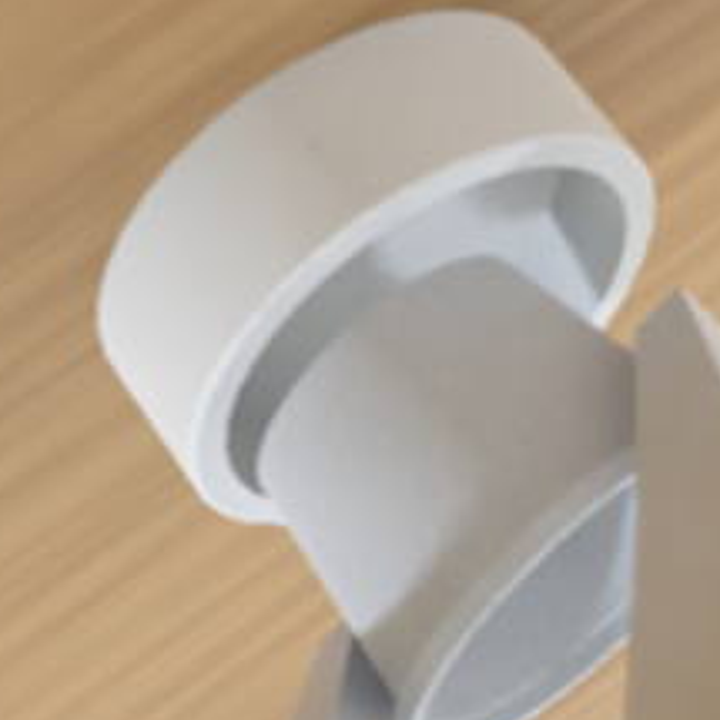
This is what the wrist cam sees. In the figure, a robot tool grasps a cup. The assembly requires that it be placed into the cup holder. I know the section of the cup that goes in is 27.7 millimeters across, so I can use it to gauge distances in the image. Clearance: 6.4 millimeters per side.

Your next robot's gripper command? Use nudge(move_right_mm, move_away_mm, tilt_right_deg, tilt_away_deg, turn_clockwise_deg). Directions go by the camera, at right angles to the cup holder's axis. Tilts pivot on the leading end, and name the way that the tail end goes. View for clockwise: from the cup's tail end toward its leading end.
nudge(4.8, 3.6, -6, -4, 0)
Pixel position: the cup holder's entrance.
[433, 341]
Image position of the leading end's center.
[391, 380]
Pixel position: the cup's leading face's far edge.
[427, 426]
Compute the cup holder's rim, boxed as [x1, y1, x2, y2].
[226, 166, 626, 502]
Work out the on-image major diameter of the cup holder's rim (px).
476 px
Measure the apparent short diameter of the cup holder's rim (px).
216 px
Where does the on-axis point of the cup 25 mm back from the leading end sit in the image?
[590, 592]
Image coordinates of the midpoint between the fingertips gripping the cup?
[518, 480]
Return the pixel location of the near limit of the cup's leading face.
[349, 326]
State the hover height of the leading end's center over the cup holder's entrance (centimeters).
0.23 cm
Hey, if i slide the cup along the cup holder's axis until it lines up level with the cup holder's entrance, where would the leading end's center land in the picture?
[376, 360]
